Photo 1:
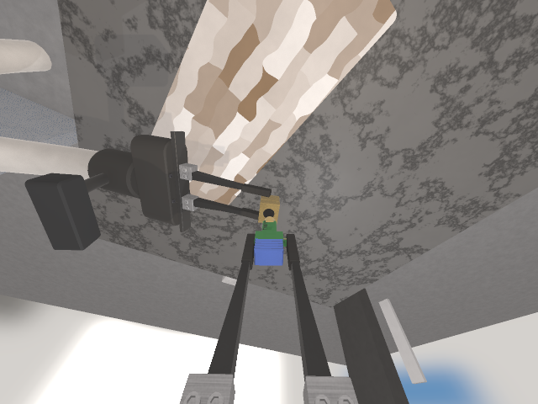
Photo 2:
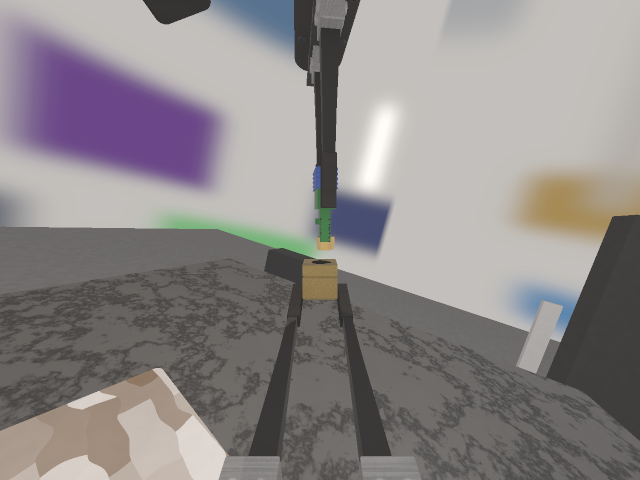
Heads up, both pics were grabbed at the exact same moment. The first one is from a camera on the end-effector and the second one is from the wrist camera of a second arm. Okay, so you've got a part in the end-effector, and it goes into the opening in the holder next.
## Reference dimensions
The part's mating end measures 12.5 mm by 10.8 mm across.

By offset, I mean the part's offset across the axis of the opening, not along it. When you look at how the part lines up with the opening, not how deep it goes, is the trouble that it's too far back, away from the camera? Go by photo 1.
Yes
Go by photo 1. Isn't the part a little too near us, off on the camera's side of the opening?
No
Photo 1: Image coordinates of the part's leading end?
(269, 220)
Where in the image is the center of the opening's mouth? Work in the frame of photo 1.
(268, 213)
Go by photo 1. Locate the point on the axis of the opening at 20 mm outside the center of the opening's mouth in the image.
(268, 223)
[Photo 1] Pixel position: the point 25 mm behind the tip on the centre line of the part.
(269, 234)
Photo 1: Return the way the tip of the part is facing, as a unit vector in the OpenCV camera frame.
[0.02, -0.41, 0.91]
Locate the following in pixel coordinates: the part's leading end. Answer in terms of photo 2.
(324, 249)
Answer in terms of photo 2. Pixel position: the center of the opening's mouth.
(319, 262)
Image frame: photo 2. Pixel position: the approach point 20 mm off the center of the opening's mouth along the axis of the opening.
(319, 234)
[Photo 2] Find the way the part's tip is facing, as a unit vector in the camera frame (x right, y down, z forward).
[0.00, 0.99, 0.13]
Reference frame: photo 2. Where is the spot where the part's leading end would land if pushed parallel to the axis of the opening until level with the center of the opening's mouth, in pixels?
(324, 261)
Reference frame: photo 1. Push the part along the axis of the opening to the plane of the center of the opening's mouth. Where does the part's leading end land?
(269, 216)
